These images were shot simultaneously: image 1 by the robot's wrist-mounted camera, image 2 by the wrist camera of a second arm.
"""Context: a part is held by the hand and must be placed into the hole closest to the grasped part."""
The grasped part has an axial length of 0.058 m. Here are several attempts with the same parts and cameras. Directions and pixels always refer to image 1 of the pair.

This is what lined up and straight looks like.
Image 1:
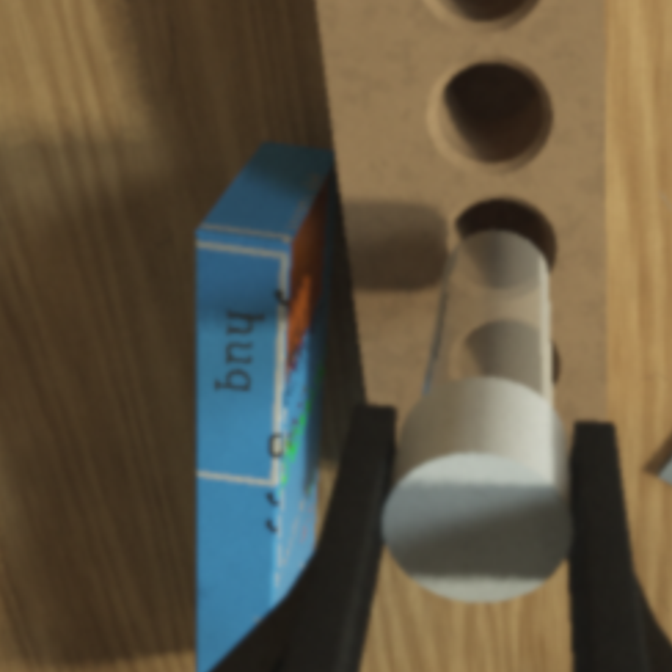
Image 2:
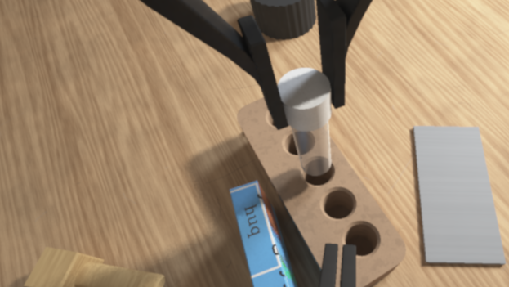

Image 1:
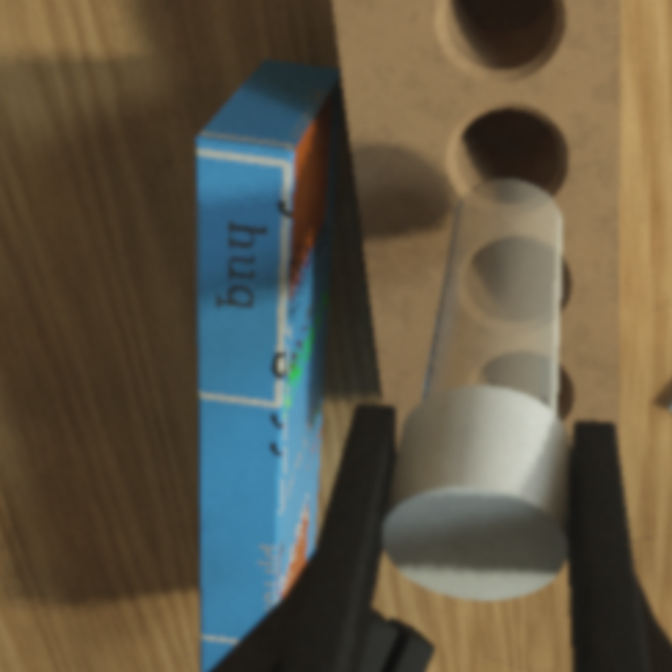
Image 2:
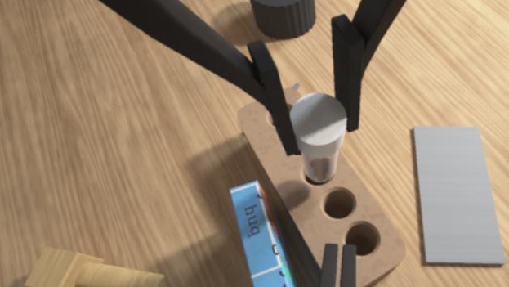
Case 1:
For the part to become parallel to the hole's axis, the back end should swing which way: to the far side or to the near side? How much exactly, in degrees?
11° to the near side
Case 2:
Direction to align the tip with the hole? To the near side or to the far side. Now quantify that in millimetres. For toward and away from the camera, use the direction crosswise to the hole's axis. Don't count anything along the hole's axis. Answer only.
5 mm to the near side
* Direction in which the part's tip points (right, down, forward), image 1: [0.08, -0.60, 0.80]

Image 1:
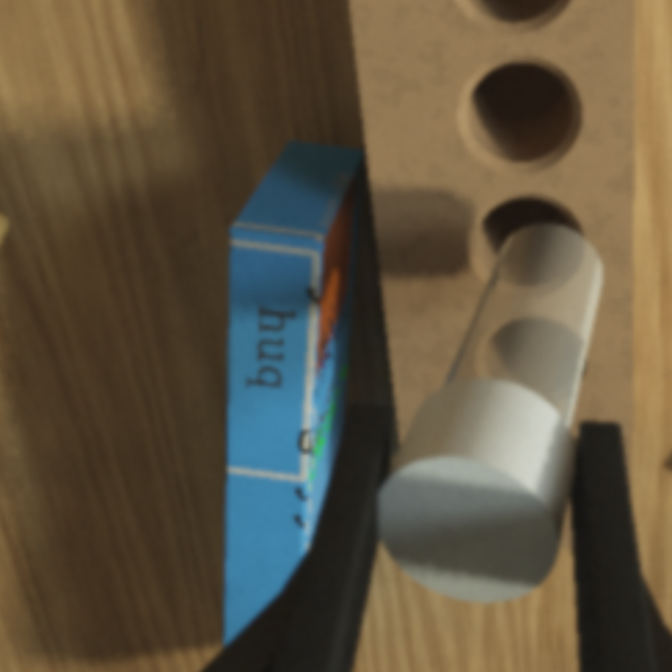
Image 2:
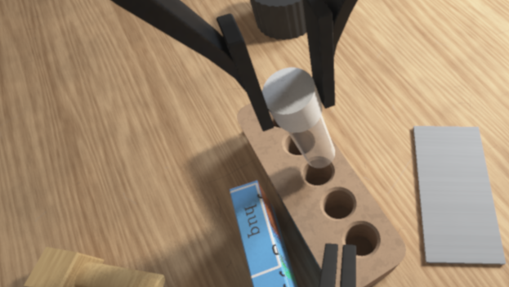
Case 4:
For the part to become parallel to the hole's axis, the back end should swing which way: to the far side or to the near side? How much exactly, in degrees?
2° to the near side
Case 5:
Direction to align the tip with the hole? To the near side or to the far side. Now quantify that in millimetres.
2 mm to the far side
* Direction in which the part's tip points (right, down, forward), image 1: [0.21, -0.44, 0.87]
